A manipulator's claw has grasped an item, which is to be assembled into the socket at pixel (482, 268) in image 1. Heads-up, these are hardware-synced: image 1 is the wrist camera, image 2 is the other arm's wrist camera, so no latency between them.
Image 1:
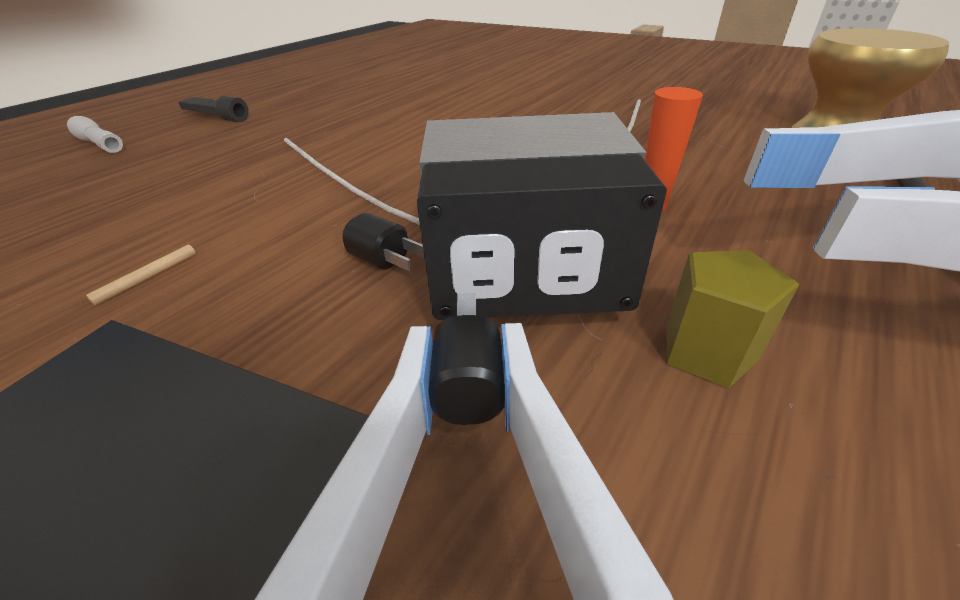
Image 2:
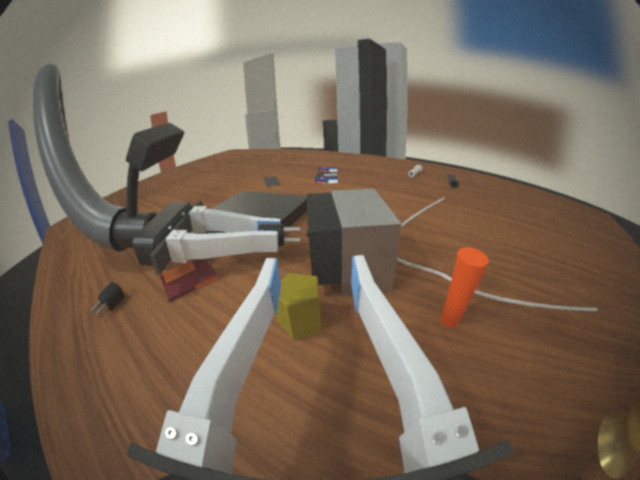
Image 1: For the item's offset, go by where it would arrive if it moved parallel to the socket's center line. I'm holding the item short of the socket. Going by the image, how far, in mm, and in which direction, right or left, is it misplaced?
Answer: 6 mm, left
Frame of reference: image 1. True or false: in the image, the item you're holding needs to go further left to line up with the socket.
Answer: False
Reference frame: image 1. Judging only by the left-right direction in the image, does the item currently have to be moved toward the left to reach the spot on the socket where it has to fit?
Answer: No
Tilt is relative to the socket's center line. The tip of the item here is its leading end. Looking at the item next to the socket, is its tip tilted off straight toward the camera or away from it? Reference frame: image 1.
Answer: Its tip is tilted off away from the camera.
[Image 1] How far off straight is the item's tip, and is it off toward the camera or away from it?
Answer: 4°, away from the camera
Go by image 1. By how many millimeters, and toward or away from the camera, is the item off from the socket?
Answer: 10 mm away from the camera.
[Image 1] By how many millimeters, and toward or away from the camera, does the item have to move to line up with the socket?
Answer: 10 mm toward the camera.
